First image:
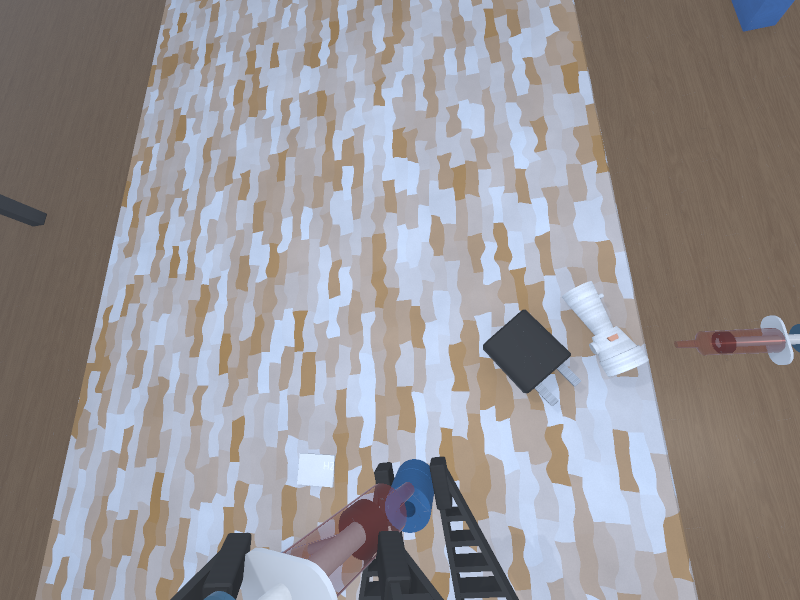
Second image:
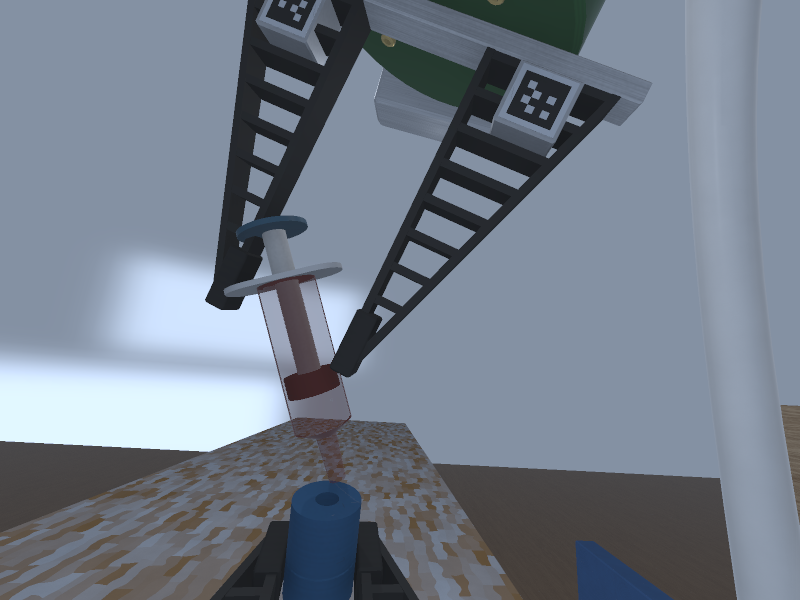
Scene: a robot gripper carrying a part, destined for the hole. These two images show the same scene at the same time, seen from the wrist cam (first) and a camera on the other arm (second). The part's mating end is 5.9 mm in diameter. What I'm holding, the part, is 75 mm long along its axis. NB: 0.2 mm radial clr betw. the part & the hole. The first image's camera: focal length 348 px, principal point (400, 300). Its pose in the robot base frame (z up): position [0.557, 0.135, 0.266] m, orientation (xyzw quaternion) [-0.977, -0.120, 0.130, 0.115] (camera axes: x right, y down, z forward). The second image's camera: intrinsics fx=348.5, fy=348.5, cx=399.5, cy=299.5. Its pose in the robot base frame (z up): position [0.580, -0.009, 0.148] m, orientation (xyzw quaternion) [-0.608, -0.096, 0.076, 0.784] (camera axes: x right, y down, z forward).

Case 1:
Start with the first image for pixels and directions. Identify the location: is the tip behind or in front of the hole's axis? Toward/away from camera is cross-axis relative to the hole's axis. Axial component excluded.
in front
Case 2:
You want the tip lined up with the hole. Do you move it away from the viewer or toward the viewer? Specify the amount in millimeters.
away, 8 mm
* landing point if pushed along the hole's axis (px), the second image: (337, 482)
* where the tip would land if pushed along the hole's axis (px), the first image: (409, 487)
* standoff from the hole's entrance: 1 mm
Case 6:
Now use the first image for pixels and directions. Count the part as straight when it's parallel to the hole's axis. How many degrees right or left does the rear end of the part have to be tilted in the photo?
20° right.
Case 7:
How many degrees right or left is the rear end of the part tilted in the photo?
20° left.
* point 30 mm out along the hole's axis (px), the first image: (391, 566)
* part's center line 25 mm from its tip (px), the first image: (370, 522)
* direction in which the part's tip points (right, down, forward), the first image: [0.52, 0.03, 0.85]
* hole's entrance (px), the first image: (407, 509)
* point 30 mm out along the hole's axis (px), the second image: (338, 385)
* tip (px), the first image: (409, 488)
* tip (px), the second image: (337, 478)
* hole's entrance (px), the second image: (327, 498)
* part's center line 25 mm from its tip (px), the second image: (315, 394)
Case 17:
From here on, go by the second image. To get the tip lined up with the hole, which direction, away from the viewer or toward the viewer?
toward
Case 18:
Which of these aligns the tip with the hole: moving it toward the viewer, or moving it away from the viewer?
toward
